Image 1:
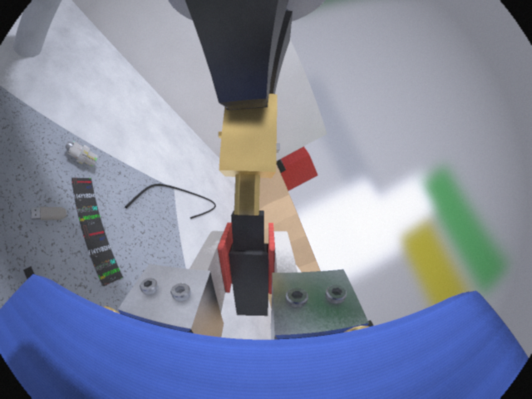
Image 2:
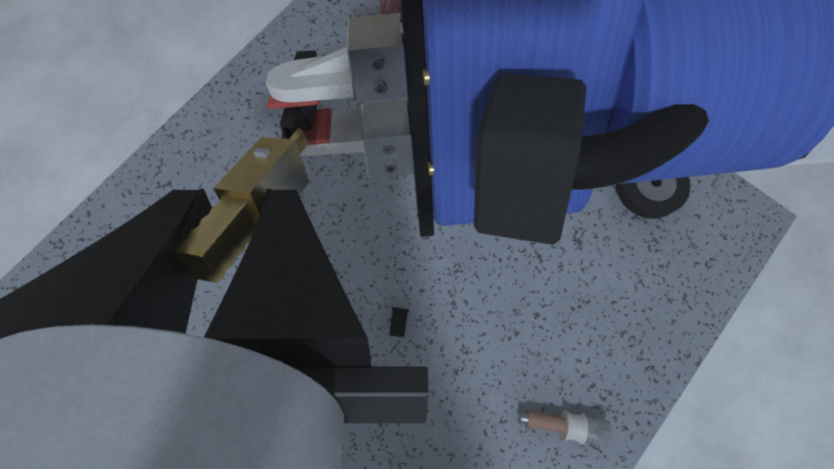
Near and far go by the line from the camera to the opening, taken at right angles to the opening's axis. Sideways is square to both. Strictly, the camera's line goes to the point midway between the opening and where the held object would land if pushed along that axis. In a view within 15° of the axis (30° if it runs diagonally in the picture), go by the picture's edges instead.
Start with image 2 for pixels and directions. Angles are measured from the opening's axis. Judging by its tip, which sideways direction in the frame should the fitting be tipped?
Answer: Left
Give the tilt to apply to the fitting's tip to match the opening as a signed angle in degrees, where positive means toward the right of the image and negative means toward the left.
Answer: -17°
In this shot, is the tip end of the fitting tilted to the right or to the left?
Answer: It's tilted to the right.
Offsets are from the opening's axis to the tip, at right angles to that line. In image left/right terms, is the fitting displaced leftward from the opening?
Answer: No
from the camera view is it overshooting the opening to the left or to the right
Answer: to the right
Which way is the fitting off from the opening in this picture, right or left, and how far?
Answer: Right, 4.1 mm
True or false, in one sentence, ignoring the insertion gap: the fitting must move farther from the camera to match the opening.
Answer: True, it must move farther from the camera.
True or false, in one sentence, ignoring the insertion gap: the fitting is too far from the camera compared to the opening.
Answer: False, it is not too far from the camera.
